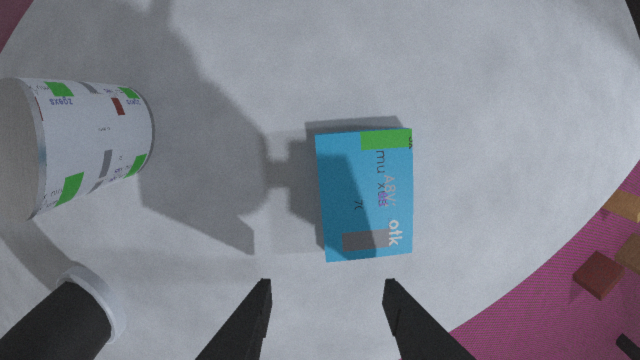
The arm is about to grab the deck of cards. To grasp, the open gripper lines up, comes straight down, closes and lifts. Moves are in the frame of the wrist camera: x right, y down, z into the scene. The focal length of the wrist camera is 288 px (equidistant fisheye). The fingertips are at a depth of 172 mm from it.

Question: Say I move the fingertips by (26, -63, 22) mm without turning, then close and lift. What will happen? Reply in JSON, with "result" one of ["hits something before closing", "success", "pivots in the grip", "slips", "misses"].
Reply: {"result": "success"}

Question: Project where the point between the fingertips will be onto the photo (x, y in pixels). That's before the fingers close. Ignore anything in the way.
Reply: (365, 192)

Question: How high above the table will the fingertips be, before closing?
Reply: 7 mm
